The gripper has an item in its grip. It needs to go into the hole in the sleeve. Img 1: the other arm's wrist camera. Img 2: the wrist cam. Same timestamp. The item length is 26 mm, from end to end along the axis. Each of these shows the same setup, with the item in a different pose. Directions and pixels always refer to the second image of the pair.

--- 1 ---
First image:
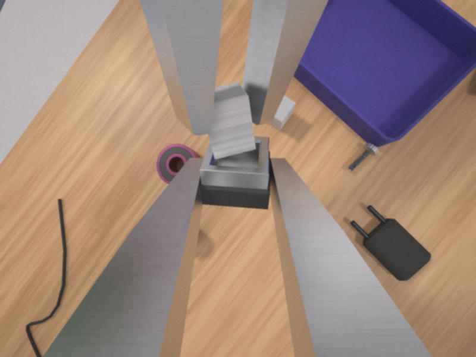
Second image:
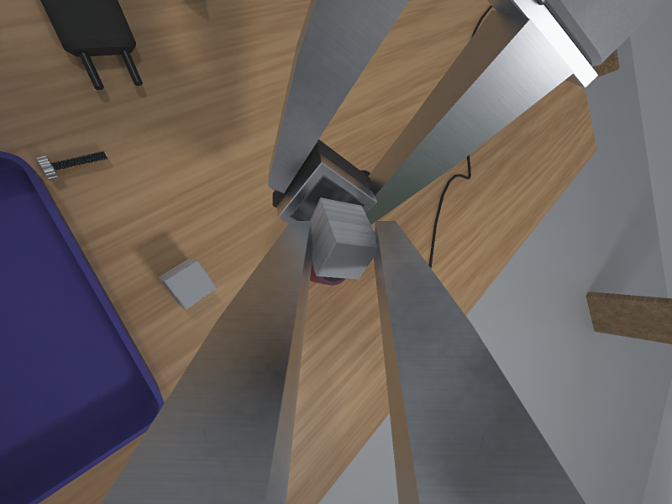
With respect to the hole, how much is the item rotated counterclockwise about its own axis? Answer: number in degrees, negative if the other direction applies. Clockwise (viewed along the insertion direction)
17
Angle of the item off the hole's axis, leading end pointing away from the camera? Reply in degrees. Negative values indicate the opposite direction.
-9
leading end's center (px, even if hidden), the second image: [332, 218]
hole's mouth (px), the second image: [327, 210]
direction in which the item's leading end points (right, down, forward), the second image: [-0.25, -0.72, 0.65]
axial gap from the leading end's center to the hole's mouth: 3 mm

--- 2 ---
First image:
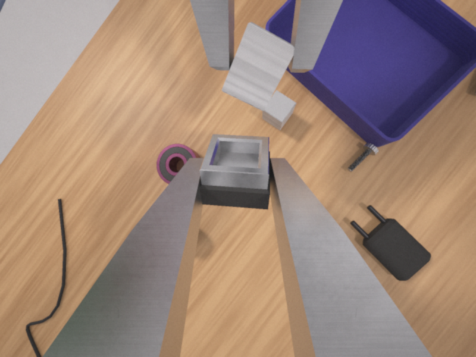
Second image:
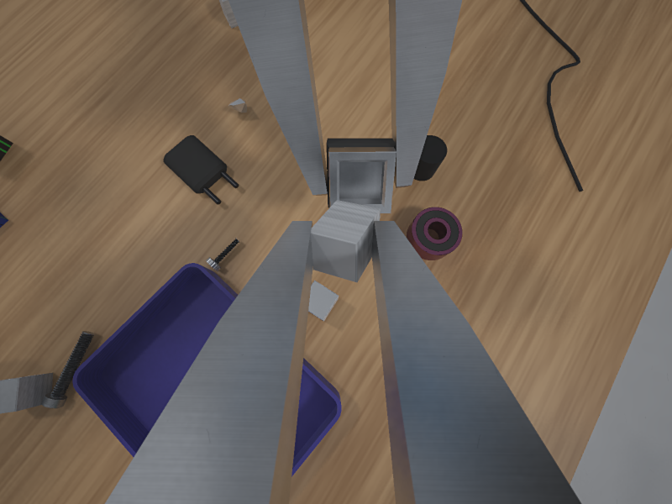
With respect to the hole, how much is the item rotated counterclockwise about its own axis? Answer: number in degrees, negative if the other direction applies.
0
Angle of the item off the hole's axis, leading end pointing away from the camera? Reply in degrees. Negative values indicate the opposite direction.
-4
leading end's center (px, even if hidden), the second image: [358, 223]
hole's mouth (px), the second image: [361, 184]
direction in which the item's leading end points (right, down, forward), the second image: [0.42, -0.58, 0.70]
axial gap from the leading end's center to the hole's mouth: 25 mm

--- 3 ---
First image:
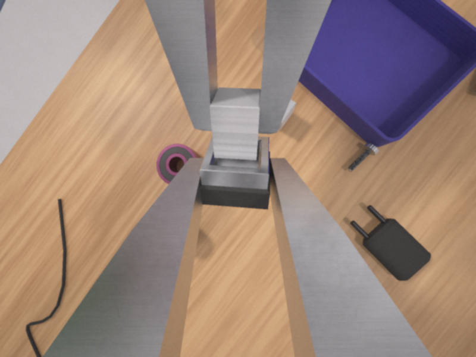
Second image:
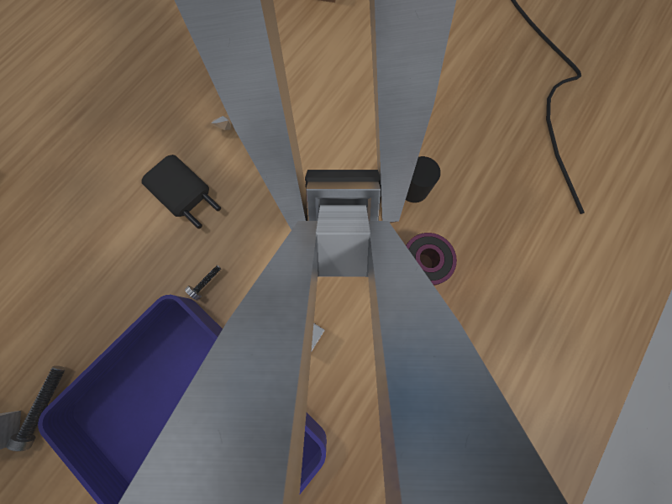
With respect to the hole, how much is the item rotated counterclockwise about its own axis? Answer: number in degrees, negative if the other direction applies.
0
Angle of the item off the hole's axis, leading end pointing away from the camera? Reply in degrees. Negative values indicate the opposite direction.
0
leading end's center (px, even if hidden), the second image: [343, 225]
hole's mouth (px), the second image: [343, 222]
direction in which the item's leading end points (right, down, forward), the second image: [0.02, -0.52, 0.85]
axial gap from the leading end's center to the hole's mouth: 2 mm

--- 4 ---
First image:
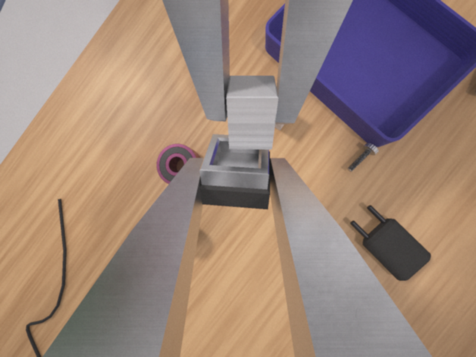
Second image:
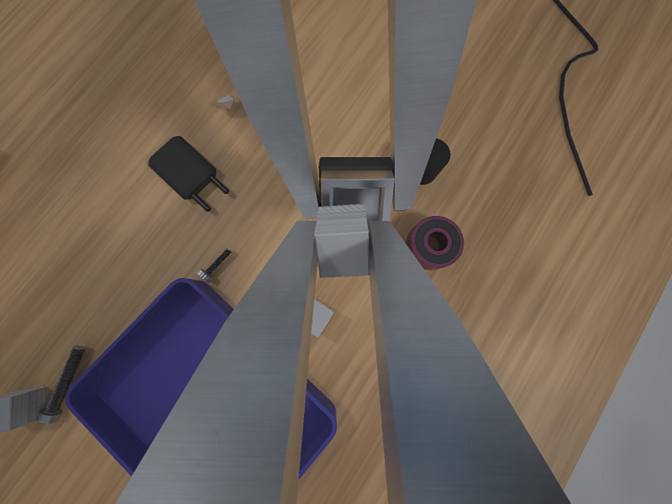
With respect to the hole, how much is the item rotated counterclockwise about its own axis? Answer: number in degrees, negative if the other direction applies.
4
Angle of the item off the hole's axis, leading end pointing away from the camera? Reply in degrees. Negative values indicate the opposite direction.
5
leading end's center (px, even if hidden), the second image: [343, 225]
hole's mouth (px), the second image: [356, 211]
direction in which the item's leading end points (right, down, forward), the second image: [0.02, -0.52, 0.85]
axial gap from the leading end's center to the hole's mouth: 7 mm
